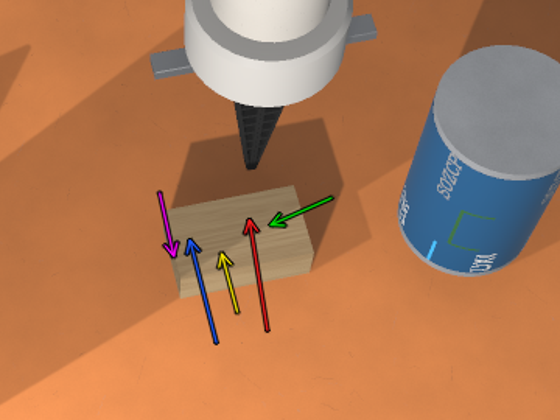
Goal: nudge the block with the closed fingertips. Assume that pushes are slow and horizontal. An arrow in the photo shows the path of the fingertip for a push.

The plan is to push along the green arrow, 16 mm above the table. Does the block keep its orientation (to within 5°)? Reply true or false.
true
